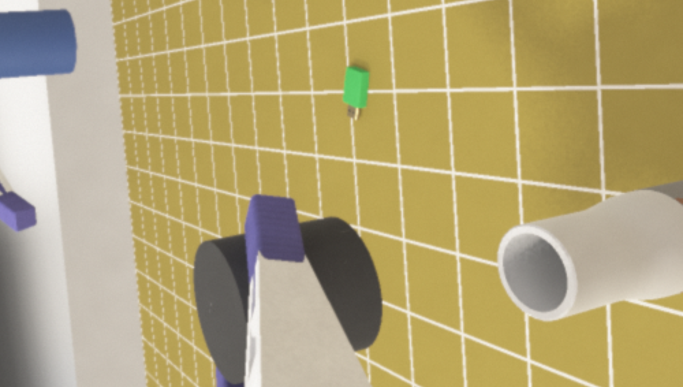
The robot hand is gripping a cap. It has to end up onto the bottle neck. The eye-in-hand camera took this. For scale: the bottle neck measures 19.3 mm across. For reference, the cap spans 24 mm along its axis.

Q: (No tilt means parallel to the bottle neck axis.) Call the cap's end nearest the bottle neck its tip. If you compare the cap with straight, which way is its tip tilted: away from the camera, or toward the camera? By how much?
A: Toward the camera, 3.7 degrees
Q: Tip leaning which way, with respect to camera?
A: Toward the camera.
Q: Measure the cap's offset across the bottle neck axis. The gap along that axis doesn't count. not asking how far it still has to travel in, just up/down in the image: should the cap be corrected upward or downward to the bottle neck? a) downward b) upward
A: a
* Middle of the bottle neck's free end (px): [533, 272]
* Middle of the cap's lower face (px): [344, 282]
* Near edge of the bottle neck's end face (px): [571, 264]
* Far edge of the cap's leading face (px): [316, 290]
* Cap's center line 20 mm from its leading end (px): [241, 306]
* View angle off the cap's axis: 61.5°
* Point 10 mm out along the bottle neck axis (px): [496, 282]
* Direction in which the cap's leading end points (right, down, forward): [0.93, -0.13, 0.34]
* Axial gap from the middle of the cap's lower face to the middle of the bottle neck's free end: 43.7 mm
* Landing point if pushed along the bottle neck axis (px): [525, 240]
